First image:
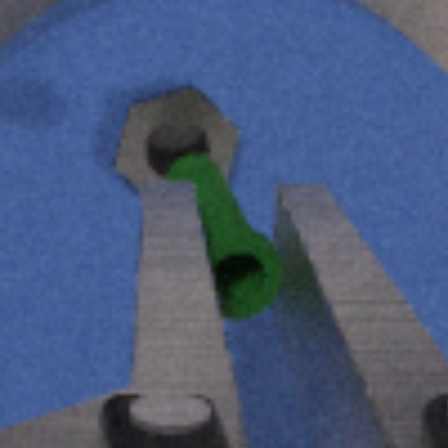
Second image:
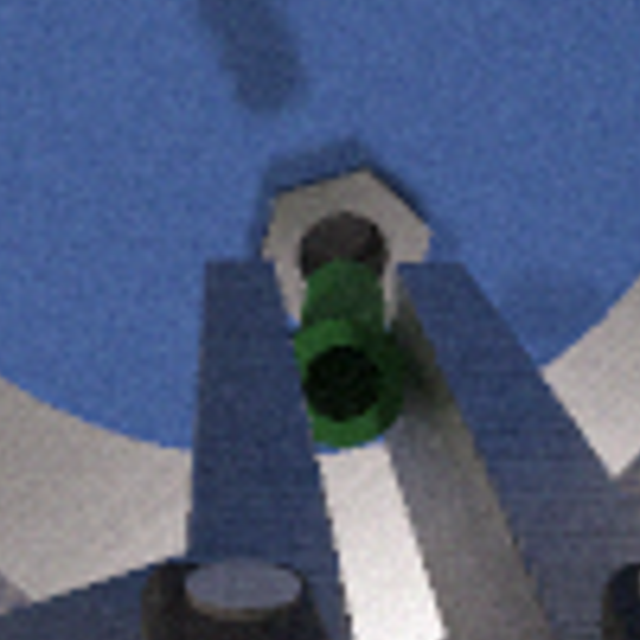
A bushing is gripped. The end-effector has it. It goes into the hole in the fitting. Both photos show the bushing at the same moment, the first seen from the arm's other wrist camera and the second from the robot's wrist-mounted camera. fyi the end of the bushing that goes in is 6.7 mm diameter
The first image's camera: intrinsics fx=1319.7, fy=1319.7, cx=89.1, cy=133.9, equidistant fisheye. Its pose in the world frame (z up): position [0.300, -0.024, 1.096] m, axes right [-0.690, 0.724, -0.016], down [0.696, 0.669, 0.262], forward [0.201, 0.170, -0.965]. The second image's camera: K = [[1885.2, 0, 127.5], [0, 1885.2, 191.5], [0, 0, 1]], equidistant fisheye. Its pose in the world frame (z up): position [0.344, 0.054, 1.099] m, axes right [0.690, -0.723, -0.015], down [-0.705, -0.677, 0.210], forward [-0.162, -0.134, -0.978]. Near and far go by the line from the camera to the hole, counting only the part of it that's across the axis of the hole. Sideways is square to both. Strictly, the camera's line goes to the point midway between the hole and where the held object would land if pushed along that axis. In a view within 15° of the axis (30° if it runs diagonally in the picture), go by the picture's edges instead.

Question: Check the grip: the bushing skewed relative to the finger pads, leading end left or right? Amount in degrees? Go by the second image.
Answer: 6° right
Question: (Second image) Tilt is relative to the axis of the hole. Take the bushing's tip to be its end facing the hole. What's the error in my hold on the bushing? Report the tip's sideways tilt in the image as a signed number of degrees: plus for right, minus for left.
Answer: 4°
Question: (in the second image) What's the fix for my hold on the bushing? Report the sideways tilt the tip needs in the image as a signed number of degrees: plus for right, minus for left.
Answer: -4°
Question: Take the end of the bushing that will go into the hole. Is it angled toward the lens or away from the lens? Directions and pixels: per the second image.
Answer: Away from the lens
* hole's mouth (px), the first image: [177, 149]
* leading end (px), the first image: [193, 181]
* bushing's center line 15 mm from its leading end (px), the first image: [216, 230]
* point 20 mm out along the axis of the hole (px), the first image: [186, 199]
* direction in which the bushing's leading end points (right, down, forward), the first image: [-0.09, -0.31, 0.95]
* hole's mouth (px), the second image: [343, 257]
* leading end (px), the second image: [344, 299]
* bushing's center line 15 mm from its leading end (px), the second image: [343, 342]
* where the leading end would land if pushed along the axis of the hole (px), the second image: [329, 258]
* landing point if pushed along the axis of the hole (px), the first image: [187, 149]
